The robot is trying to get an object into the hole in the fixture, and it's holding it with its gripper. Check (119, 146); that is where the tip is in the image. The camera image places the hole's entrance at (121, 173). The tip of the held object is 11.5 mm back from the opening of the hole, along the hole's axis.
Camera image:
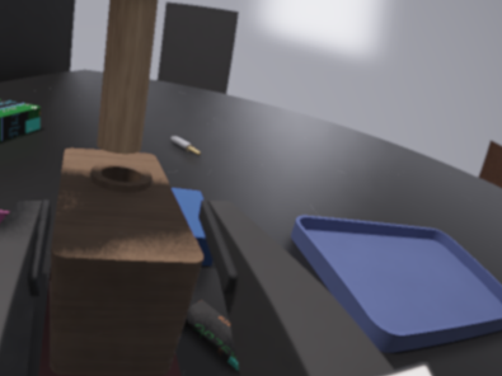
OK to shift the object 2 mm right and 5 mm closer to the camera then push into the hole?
No. That move goes the wrong way. Move the object 2 mm right and 5 mm farther from the camera. Then push it straight in.
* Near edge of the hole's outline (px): (120, 181)
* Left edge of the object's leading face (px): (97, 144)
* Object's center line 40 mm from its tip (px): (131, 26)
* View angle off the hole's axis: 68°
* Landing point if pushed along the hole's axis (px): (115, 178)
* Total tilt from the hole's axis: 0°
